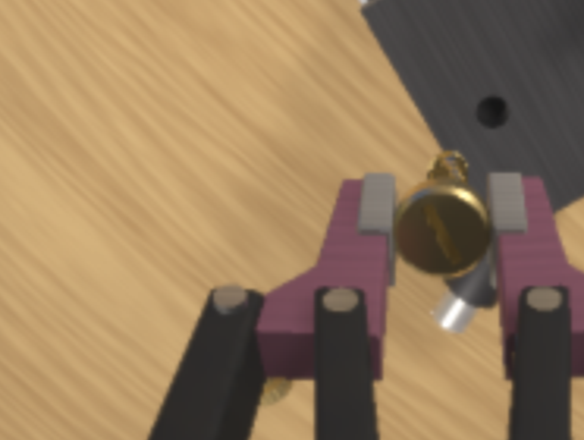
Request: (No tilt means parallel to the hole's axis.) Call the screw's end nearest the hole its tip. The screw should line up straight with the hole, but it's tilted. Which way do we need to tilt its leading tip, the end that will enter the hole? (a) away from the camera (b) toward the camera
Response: b
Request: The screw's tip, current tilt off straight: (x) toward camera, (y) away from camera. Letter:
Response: y
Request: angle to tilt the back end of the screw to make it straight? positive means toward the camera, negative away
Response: -6°
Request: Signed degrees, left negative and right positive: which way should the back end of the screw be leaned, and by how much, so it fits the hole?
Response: +3°
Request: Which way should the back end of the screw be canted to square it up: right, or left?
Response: It should be canted right.
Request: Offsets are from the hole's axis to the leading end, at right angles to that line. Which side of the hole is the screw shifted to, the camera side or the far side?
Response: The camera side, 3.5 mm.
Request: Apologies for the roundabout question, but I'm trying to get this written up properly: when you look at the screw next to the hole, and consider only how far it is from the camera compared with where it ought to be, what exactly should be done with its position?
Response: Move it farther from the camera
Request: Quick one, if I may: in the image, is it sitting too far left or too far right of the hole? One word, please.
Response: left
